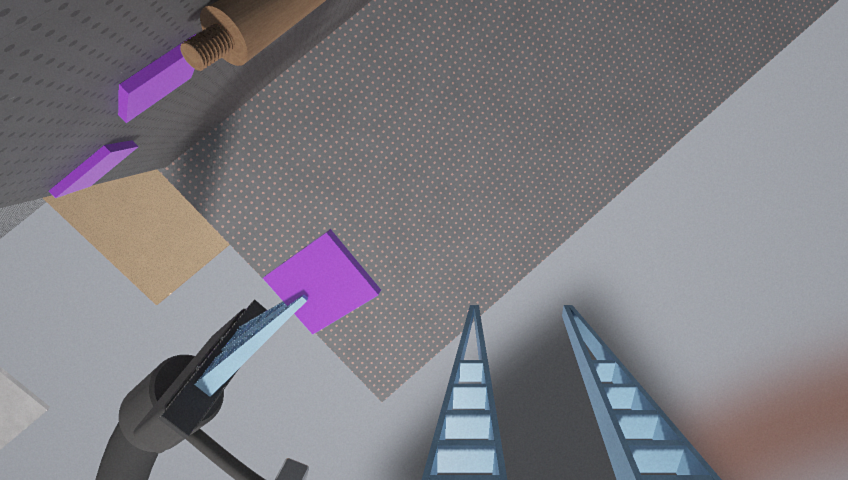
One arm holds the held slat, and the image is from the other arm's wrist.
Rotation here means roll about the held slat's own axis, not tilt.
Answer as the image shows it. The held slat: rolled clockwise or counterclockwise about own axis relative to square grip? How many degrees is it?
clockwise, 5 degrees
